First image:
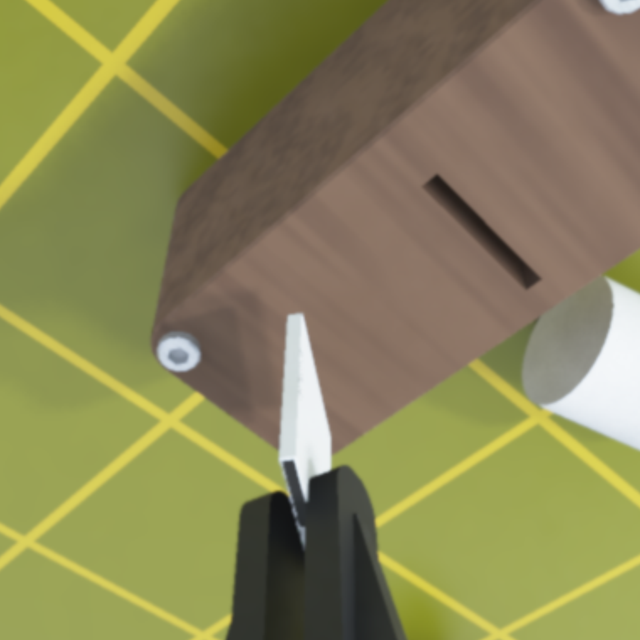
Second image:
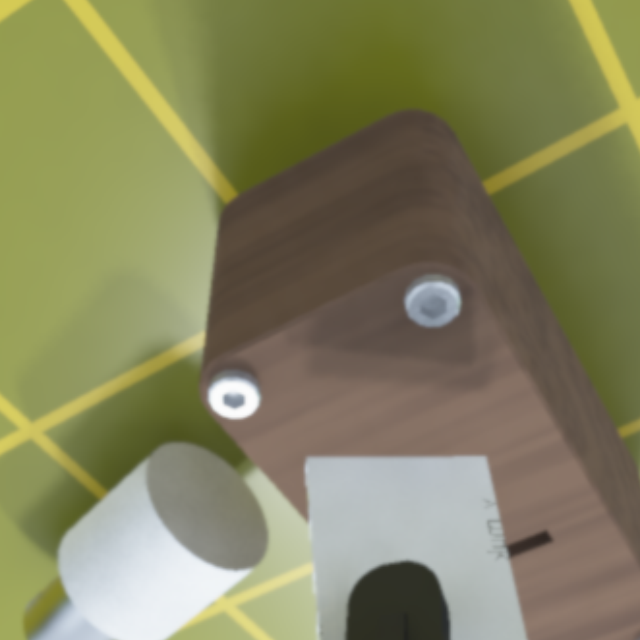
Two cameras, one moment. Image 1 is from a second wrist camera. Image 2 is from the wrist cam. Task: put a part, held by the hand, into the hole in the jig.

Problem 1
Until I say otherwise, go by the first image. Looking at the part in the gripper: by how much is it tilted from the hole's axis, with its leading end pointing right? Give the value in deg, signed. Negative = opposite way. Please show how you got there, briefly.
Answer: Leading end at x=309, y=378
20 mm back along its center line: x=307, y=464
If it were straight, that would be at x=308, y=471
The difference has a component of 0.4 px left
At about 7.12 px/mm, that's 0.4 / 7.12 = 0.1 mm
Its rear end leans asin(0.1 / 20) = 0° that way
Answer: 0

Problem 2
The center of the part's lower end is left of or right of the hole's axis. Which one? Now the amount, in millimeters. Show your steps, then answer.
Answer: Leading end at x=309, y=378, hole at x=483, y=234
Gap along the axis ≈ 8.2 mm
Pushed straight in, it lands at x=310, y=344
Its miss has a component of 182.2 px left
Scale that way ≈ 6.56 px/mm
Offset = 182.2 / 6.56 = 27.8 mm
Answer: left, 27.8 mm

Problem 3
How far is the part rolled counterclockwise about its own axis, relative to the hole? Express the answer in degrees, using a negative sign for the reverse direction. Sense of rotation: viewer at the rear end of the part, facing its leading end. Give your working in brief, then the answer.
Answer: Across its leading end, its midline runs from x=303, y=379 to x=316, y=377
Matched to the hole, that would run from x=305, y=381 to x=314, y=374
So it's rolled about 34° clockwise
Answer: -34

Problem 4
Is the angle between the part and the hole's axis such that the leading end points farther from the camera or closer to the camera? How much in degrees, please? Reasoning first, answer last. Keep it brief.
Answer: Leading end at x=309, y=378
20 mm back along its center line: x=307, y=464
If it were straight, that would be at x=308, y=471
The difference has a component of 6.3 px closer to the camera
At about 5.05 px/mm, that's 6.3 / 5.05 = 1.2 mm
Its rear end leans asin(1.2 / 20) = 3° that way, so its leading end points farther from the camera
Answer: farther, 3°

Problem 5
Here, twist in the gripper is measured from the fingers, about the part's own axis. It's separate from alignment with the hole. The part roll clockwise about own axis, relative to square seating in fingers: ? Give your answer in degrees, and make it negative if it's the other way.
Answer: 19

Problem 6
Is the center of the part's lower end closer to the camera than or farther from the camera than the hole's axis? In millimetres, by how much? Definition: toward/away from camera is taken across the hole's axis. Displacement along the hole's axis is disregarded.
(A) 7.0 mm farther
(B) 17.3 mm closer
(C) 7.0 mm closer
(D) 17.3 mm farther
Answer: D
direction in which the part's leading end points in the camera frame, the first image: [0.02, -0.65, 0.76]
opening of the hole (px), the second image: x=477, y=563
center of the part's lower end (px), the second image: x=396, y=461
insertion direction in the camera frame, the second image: [-0.05, -0.73, 0.68]
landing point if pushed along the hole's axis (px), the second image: x=393, y=421

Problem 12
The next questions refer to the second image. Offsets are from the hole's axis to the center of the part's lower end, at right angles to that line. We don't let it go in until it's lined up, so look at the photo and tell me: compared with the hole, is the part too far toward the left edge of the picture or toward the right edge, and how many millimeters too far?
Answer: Toward the left edge, 10.3 mm

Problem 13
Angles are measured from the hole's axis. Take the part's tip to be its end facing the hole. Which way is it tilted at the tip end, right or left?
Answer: left

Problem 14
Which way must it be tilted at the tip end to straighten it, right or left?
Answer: right
